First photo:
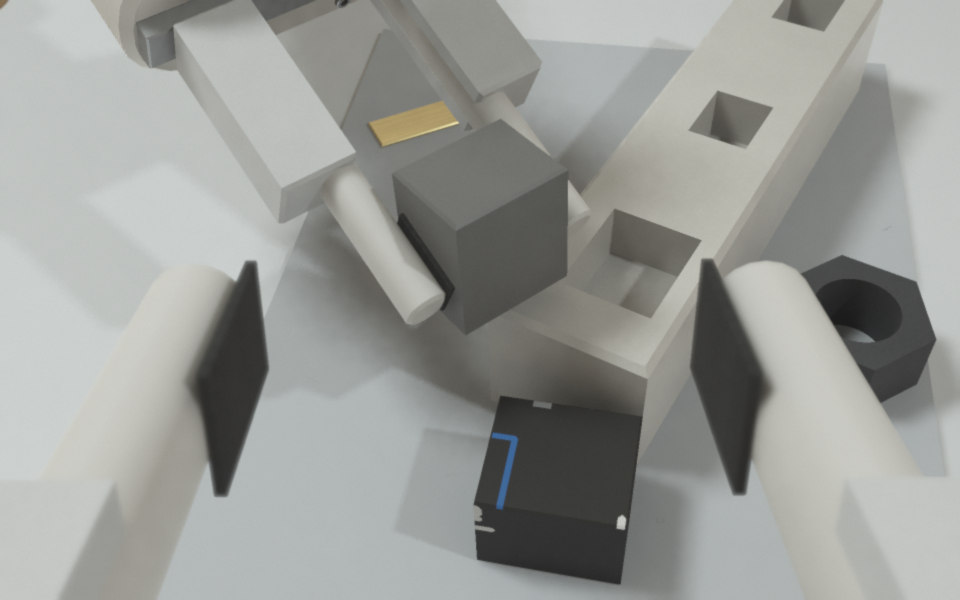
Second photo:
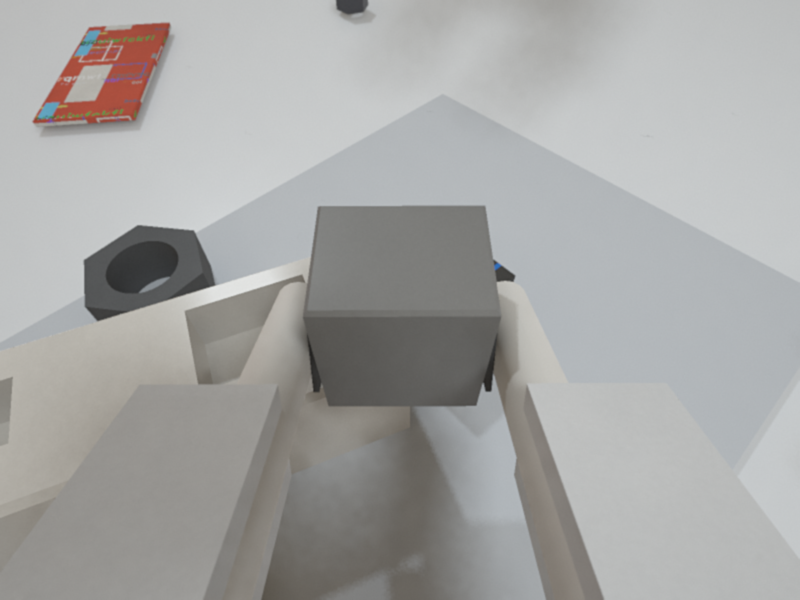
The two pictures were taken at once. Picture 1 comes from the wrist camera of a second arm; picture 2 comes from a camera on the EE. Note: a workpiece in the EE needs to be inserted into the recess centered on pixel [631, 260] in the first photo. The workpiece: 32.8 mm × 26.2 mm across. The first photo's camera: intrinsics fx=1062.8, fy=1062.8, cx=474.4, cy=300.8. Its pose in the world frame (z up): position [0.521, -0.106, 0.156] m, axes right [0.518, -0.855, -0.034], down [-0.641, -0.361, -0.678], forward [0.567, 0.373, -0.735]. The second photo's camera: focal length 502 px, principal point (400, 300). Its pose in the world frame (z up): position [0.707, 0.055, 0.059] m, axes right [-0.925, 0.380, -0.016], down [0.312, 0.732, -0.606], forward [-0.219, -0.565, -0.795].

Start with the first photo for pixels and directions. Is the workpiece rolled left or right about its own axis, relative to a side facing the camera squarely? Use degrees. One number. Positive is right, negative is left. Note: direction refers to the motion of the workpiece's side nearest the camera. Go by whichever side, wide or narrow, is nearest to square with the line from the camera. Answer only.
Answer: +34.1

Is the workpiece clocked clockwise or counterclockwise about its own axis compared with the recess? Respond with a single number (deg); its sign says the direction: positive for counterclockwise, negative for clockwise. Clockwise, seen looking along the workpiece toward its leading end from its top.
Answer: -22.3

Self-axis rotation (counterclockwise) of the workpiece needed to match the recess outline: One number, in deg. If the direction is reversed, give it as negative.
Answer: +22.3

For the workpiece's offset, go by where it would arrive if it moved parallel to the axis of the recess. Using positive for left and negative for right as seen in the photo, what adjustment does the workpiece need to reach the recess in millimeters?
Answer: -38.5 mm

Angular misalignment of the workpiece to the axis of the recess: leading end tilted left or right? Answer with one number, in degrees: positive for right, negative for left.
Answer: +1.3

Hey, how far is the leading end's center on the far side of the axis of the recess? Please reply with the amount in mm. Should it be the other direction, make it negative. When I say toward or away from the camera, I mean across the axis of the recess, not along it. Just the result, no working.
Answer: -15.7

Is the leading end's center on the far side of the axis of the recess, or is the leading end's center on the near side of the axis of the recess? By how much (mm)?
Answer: 15.7 mm to the near side
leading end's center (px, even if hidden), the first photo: (486, 279)
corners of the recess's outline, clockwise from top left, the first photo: (614, 208), (702, 240), (650, 318), (559, 282)
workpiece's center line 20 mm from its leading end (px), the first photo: (482, 222)
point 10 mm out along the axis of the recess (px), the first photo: (634, 234)
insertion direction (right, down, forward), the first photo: [0.03, 0.68, 0.73]
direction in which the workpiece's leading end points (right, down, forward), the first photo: [0.06, 0.69, 0.73]
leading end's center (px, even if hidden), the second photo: (402, 356)
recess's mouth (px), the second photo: (255, 328)
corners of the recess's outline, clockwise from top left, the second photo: (184, 310), (302, 274), (330, 347), (199, 392)
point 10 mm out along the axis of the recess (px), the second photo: (245, 306)
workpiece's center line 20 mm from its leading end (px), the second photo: (402, 308)
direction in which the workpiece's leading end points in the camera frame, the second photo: [0.01, 0.59, 0.81]
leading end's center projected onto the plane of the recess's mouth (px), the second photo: (402, 371)
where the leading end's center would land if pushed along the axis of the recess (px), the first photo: (487, 297)
